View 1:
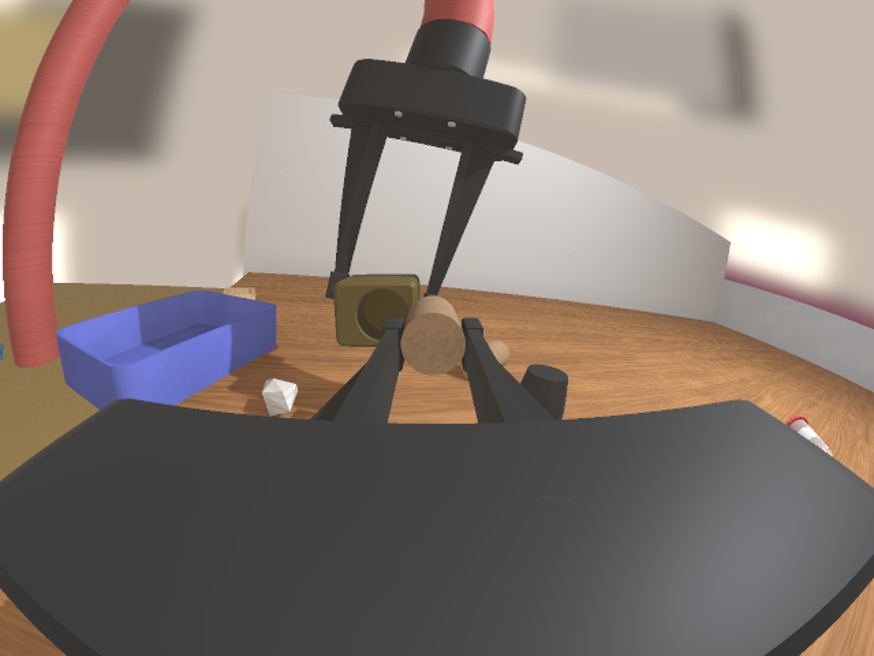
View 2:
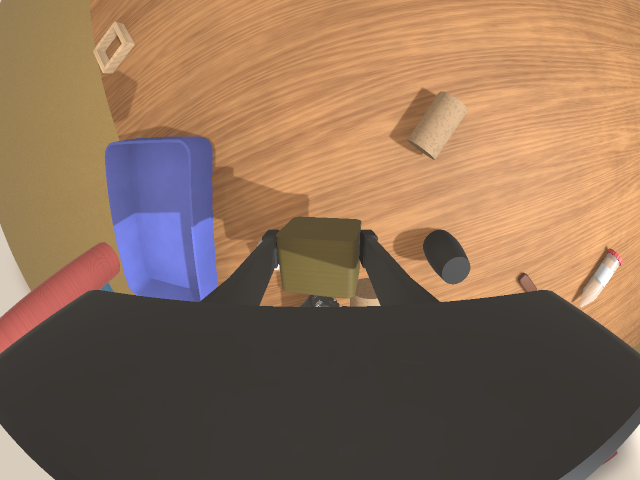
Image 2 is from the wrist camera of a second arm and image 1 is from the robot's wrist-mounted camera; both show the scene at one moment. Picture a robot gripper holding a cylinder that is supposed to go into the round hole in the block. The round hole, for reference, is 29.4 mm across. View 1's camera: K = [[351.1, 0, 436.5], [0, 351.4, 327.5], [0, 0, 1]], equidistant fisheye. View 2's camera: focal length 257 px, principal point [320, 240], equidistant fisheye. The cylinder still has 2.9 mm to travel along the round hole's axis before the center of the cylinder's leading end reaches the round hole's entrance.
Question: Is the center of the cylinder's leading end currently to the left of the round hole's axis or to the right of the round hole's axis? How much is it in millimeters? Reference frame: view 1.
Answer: right, 28 mm
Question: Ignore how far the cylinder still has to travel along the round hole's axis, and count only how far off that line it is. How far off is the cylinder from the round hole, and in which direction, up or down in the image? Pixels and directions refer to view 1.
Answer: 2 mm down
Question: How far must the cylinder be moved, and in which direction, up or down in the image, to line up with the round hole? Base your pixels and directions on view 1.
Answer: 2 mm up
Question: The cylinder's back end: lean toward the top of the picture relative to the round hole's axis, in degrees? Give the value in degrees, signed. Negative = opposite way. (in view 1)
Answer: 1.2
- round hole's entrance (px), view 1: [382, 315]
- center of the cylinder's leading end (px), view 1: [432, 320]
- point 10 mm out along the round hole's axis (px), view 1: [379, 319]
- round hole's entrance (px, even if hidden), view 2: [329, 282]
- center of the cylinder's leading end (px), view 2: [369, 287]
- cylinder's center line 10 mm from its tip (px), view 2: [368, 299]
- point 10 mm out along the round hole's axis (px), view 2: [329, 293]
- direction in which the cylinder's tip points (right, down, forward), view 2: [-0.04, -0.93, -0.37]
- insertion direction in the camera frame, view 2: [-0.03, -0.92, -0.39]
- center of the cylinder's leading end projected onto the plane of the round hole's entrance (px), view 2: [369, 284]
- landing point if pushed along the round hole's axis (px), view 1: [432, 318]
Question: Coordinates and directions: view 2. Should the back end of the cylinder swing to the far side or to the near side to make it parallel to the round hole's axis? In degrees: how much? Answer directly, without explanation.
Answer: far side, 1.3°
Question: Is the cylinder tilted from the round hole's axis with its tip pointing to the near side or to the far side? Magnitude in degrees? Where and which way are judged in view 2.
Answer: far side, 1.3°
